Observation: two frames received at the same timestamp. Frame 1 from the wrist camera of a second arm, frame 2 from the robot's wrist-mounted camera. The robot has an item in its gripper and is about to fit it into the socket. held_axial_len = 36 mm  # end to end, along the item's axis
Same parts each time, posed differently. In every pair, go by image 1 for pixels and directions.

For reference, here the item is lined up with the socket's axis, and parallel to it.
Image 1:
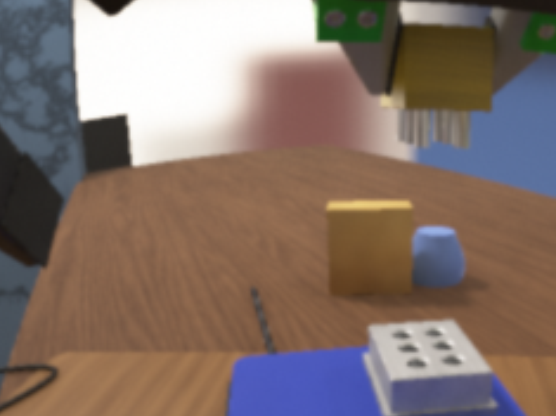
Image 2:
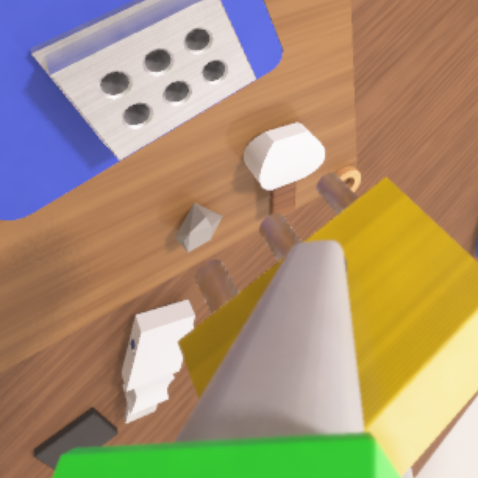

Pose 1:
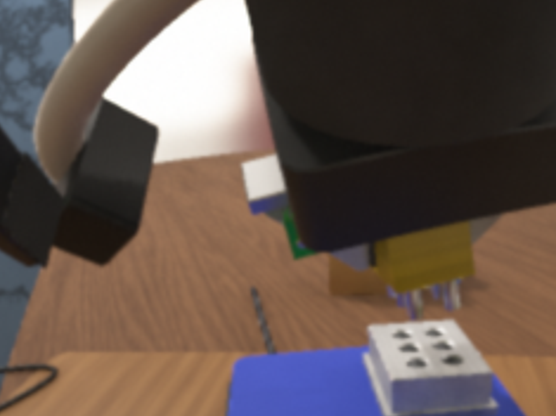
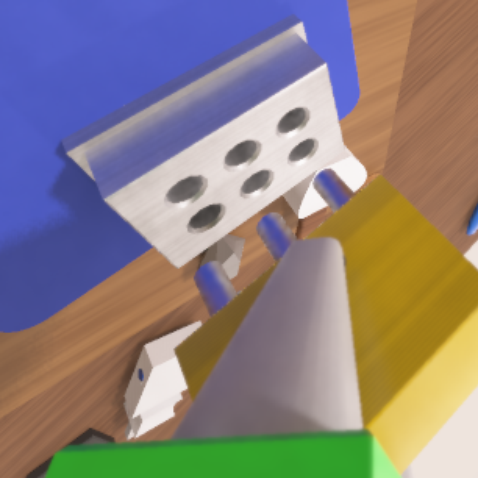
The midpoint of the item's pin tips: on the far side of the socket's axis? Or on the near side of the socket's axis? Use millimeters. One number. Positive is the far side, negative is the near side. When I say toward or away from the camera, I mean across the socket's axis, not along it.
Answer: -3
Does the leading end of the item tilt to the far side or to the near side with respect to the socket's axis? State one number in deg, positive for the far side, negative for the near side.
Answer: 3
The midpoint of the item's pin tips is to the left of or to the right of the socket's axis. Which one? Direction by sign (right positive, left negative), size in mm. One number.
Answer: -2

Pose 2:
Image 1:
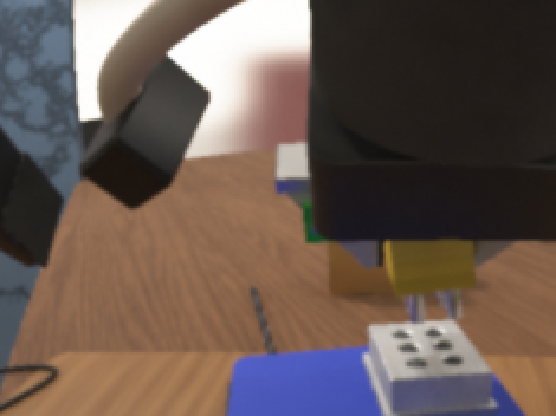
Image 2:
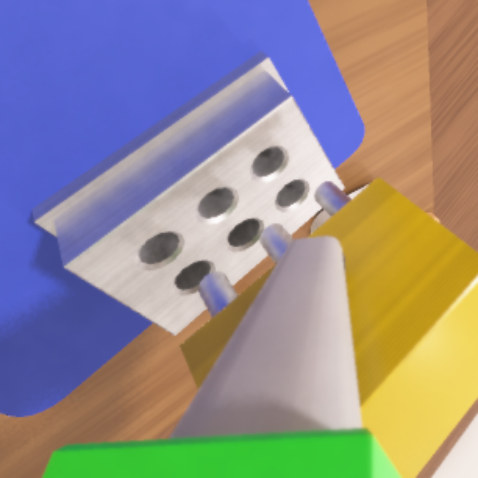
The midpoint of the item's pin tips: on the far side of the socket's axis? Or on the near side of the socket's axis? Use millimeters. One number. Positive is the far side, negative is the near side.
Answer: 5
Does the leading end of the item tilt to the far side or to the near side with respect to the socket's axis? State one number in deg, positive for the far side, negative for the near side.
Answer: -2
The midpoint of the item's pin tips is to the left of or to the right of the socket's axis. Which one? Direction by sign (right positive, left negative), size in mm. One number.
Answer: 1

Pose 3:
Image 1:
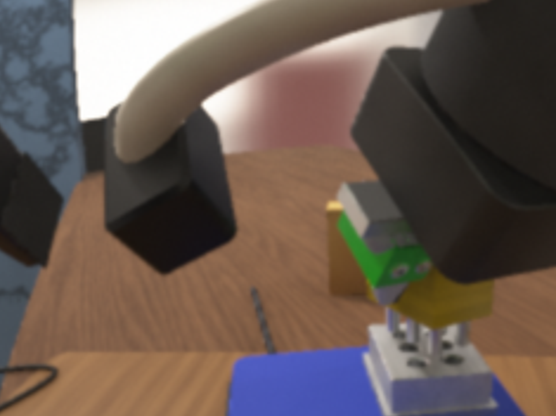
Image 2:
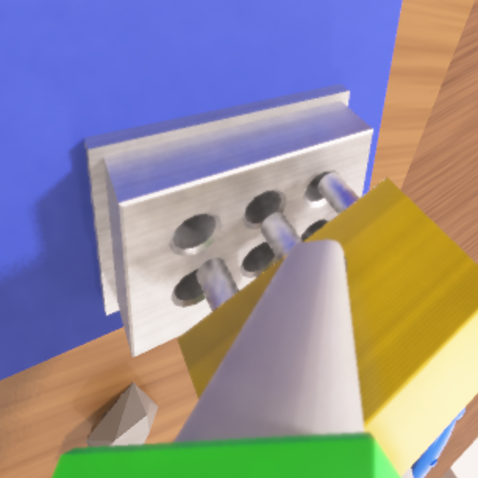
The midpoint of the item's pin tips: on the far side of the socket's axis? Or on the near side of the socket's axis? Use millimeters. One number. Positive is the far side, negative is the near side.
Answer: 3
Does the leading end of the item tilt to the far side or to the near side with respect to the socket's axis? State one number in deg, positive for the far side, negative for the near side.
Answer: 0
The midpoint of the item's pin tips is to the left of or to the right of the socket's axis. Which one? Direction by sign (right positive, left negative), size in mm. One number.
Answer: 0

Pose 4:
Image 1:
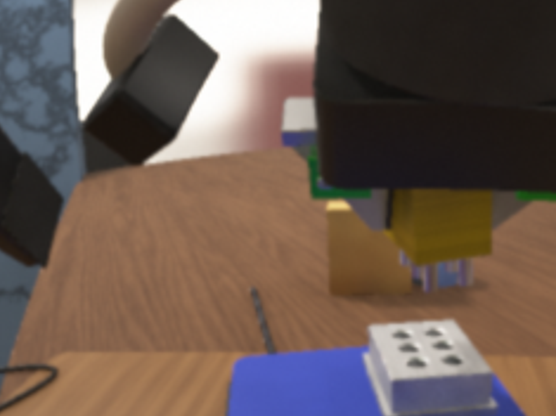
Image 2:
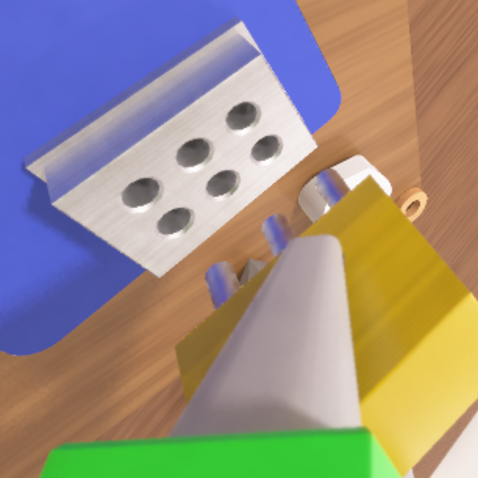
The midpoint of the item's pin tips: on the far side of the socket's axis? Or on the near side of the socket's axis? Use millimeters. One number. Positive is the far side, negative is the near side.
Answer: 6
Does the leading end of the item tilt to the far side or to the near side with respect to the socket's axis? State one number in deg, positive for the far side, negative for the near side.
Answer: 7
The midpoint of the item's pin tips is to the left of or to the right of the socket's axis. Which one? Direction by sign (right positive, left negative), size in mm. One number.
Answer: 2
